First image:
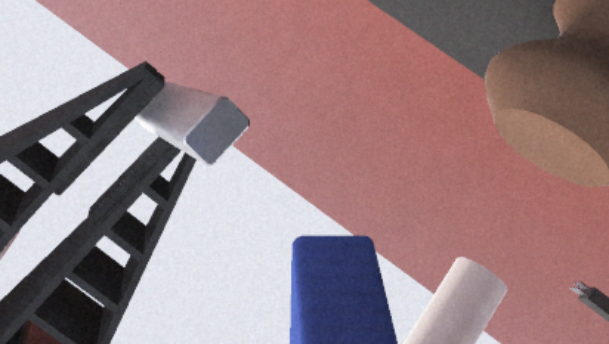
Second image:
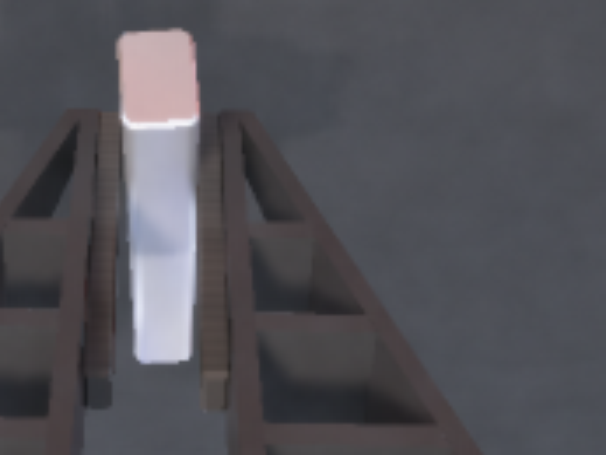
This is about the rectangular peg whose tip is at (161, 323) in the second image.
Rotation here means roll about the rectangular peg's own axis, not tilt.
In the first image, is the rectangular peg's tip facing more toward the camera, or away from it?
toward

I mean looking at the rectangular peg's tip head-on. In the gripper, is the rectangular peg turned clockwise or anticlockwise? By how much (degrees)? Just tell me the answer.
4 degrees clockwise
